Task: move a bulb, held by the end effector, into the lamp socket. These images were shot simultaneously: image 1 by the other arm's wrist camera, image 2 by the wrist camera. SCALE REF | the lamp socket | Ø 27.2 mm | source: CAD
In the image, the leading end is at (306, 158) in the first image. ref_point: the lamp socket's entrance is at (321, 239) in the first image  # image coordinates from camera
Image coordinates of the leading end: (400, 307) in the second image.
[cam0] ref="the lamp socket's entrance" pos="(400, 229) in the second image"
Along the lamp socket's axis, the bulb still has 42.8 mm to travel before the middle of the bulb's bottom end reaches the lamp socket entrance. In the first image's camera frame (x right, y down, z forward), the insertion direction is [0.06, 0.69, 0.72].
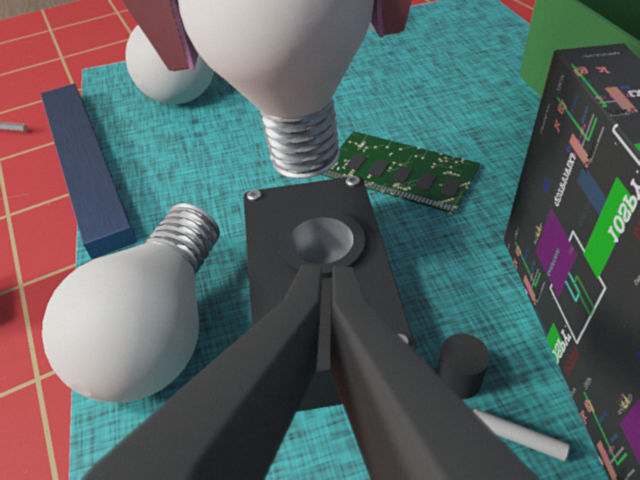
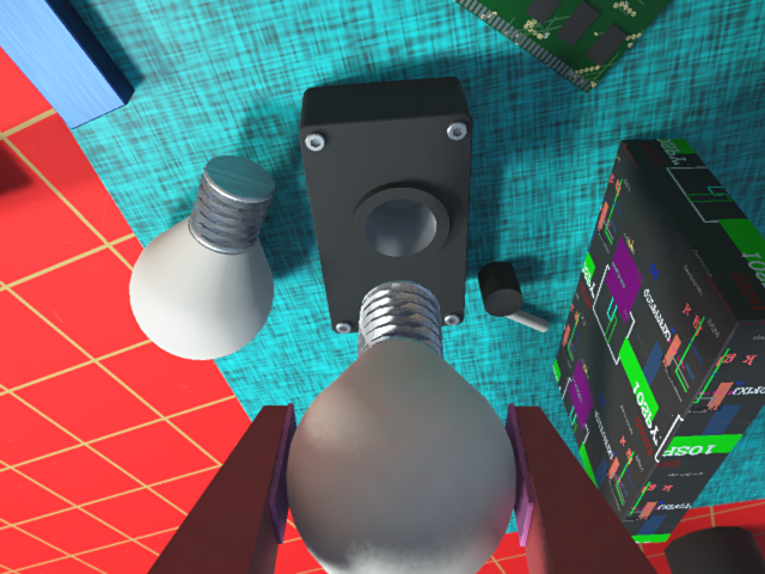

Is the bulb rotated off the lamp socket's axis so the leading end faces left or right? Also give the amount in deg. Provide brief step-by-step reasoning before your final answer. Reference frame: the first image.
Leading end at (306, 158)
50 mm back along its center line: (282, 26)
If it were straight, that would be at (293, 26)
The difference has a component of 10.5 px left
At about 3.3 px/mm, that's 10.5 / 3.3 = 3.2 mm
Its back end leans asin(3.2 / 50) = 4° that way, so its leading end points right
=> Right, 4°
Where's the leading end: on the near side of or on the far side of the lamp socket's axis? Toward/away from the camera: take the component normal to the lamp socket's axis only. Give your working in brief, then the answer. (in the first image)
The first image: leading end at (306, 158), lamp socket at (321, 239)
The second image: leading end at (400, 307), lamp socket at (400, 229)
Let g be the gap along the axis, d the offset away from the first image's camera, and s the offset to the right in the first image
s ≈ -2.9 mm
In the first image it looks 30.5 mm out along the axis: 0.69 g + 0.72 d + 0.01 s = 30.5
In the second image it looks 25.1 mm out along the axis: 0.62 g - 0.78 d + 0.09 s = 25.1
Solving: g = 42.7 mm, d = 1.5 mm
=> Far side
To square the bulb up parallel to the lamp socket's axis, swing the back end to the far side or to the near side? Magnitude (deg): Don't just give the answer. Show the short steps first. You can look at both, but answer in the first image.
If it were straight, the bulb would be seen about 52° from end-on
It's seen about 53° from end-on
Its back end leans 53 - 52 = 1° to the far side, so its leading end points to the near side
=> Near side, 1°
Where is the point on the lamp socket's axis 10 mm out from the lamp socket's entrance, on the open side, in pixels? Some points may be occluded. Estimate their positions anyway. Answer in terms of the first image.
(319, 223)
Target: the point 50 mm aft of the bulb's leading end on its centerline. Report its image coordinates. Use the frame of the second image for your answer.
(400, 441)
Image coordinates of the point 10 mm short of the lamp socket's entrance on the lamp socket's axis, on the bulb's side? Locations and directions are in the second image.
(402, 246)
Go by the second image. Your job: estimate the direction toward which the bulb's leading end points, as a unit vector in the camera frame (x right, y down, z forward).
[0.02, -0.67, 0.74]
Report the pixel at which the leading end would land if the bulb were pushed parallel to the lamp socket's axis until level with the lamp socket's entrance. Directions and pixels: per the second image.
(392, 226)
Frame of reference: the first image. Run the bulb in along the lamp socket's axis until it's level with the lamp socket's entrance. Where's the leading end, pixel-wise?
(314, 238)
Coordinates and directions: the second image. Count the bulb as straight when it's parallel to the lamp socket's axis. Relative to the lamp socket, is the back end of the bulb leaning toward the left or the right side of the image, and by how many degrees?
Toward the left side, 4 degrees
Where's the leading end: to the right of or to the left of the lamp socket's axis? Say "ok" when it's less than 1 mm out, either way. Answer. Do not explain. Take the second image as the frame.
Left
